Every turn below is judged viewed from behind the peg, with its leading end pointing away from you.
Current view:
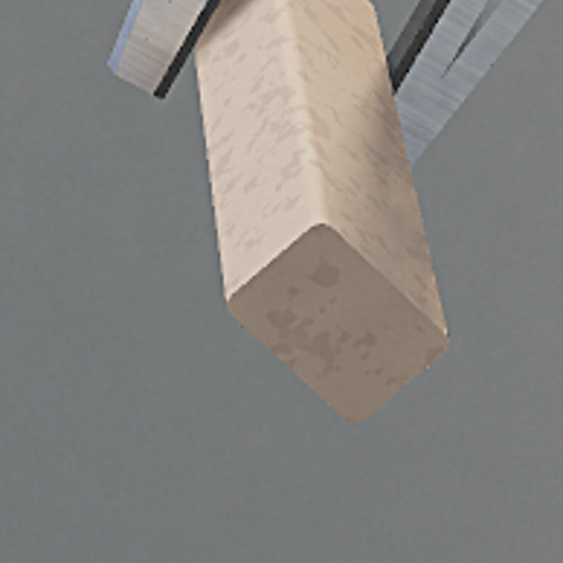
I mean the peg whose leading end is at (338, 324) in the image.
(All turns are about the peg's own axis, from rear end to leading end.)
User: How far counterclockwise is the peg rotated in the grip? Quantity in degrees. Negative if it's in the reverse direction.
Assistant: 16
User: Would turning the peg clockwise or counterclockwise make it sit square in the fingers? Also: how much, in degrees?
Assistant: 16° clockwise
